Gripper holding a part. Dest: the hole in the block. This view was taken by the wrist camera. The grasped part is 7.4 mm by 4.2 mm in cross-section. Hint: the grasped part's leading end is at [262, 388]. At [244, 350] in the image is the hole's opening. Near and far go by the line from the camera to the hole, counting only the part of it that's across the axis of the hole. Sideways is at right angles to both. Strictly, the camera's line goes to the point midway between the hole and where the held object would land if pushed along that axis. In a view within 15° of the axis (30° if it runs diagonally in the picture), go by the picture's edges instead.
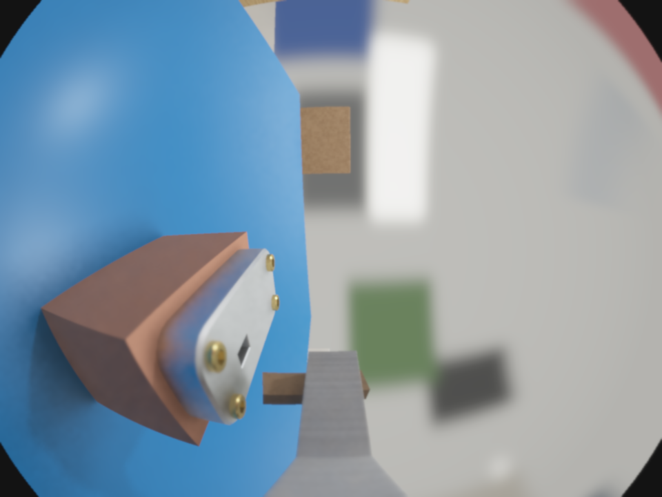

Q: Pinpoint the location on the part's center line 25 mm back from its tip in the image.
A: [358, 384]
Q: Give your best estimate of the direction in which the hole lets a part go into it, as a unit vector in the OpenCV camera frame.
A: [-1.00, 0.02, 0.01]
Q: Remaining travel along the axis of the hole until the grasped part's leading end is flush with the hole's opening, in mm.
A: 4.6 mm
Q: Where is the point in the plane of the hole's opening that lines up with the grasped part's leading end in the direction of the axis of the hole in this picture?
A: [245, 386]
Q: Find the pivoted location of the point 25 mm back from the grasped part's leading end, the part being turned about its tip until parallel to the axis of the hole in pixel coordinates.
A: [366, 389]
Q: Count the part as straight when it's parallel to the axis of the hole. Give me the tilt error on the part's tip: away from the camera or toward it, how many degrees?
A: Toward the camera, 16.5°
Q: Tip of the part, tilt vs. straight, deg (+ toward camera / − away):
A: 16.5°
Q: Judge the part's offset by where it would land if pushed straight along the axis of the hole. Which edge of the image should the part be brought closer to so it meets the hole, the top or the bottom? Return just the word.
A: top
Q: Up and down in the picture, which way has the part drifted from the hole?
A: Down
